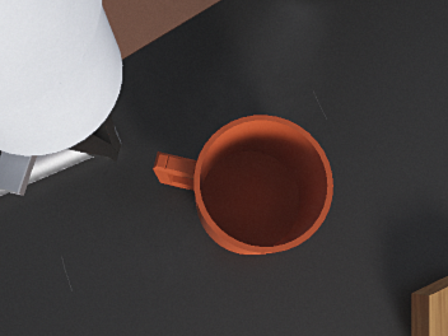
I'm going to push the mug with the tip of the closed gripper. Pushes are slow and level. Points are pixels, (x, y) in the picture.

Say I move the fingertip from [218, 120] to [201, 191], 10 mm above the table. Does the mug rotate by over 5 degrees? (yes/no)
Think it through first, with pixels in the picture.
In the picture, it goes mostly down.
The center of mass is at [246, 191]. Projected to the push's height, it's at [243, 196].
The push's line passes left of the center of mass.
Pushing down, left of the center of mass, turns it counterclockwise.
Answer: yes
